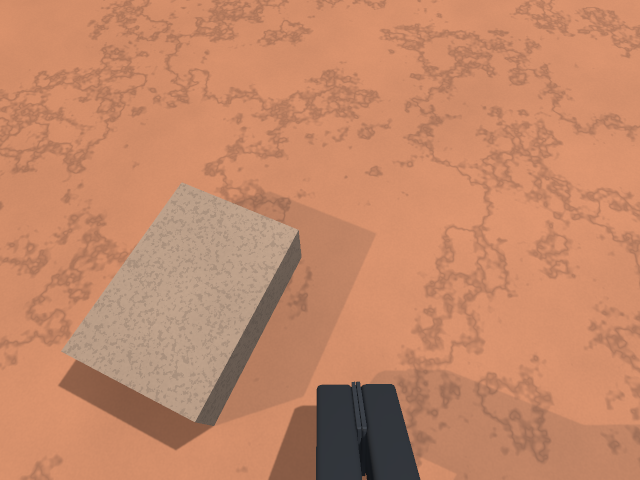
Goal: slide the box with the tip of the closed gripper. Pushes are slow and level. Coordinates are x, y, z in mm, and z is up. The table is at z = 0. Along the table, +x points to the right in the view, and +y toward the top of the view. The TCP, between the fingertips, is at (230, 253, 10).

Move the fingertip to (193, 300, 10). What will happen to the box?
It slides, and turns counterclockwise by about 20° (seen from above).
